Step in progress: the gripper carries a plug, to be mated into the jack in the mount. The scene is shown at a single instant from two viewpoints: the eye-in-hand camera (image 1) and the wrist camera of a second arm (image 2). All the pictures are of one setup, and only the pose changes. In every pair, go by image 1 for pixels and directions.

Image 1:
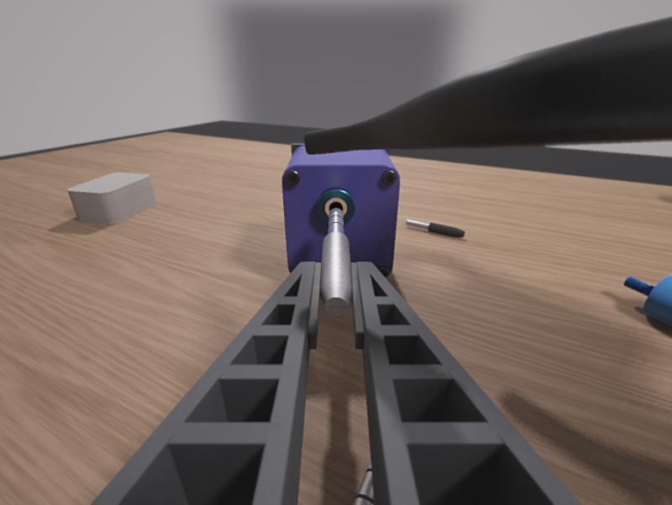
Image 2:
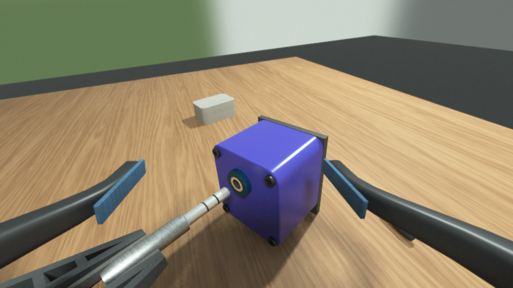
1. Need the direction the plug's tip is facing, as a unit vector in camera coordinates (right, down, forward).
[0.00, -0.46, 0.89]

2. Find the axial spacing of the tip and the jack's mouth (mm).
7.4 mm

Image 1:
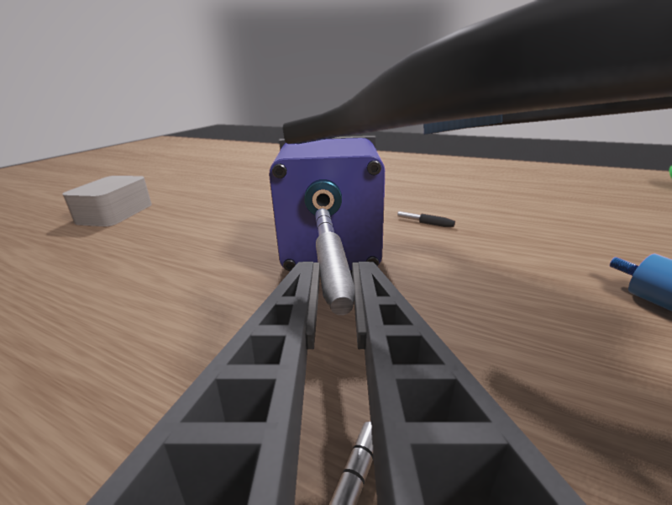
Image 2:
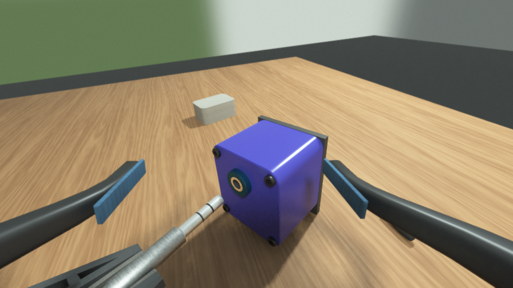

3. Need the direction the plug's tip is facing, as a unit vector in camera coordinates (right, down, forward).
[-0.11, -0.46, 0.88]

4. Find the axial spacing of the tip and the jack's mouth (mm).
12.7 mm
